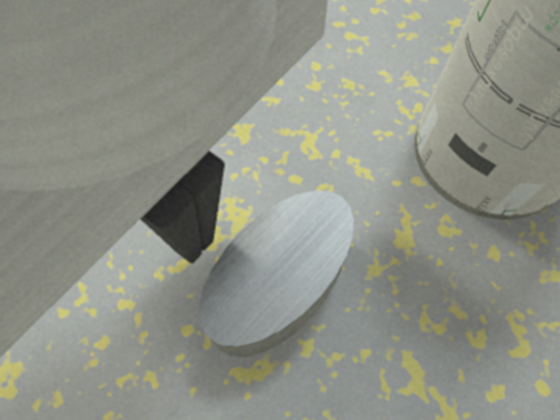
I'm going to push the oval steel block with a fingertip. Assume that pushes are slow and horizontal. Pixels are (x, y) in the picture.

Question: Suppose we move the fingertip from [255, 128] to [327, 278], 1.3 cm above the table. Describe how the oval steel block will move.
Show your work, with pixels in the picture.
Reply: In the picture, it goes mostly down.
The center of mass is at [279, 274].
The push's line passes right of the center of mass.
Pushing down, right of the center of mass, turns it clockwise.
Answer: It slides, and turns clockwise by about 50° (seen from above).
